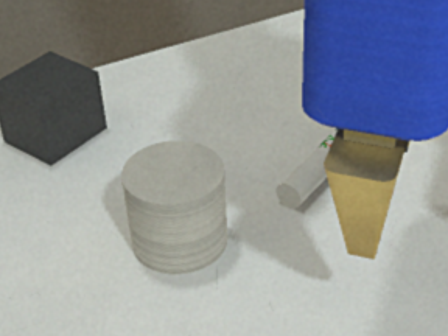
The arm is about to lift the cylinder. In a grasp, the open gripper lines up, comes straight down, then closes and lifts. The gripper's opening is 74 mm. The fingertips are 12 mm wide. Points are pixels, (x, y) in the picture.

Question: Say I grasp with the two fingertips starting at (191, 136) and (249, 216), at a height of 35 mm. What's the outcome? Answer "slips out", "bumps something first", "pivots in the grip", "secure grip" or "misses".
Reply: slips out
